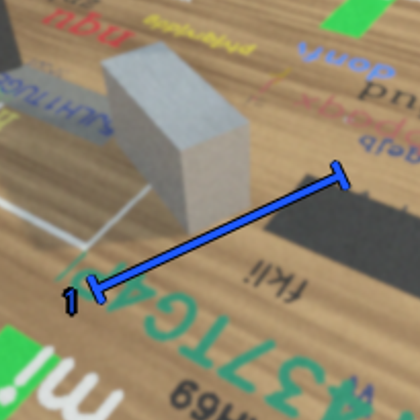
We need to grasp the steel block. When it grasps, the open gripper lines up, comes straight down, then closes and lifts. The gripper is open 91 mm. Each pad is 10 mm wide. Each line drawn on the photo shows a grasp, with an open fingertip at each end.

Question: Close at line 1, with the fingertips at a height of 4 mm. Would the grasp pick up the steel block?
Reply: No.
